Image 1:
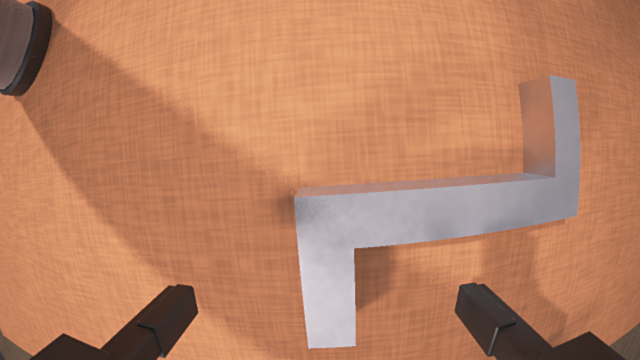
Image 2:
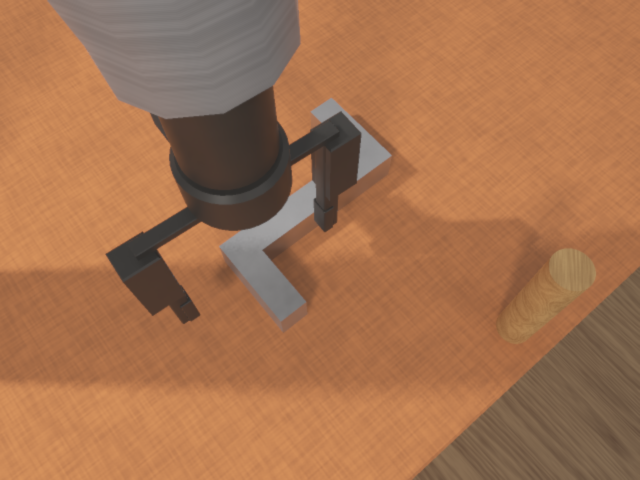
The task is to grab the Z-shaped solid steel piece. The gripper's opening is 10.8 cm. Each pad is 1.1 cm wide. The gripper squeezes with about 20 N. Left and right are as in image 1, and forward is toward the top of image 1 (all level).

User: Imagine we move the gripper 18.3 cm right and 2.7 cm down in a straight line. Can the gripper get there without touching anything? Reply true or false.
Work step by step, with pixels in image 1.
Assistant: Path of the gripper's tip: [326, 308] to [590, 248]
Height above the table: 5.0 cm to 2.3 cm
Nothing is in the way.
Answer: true
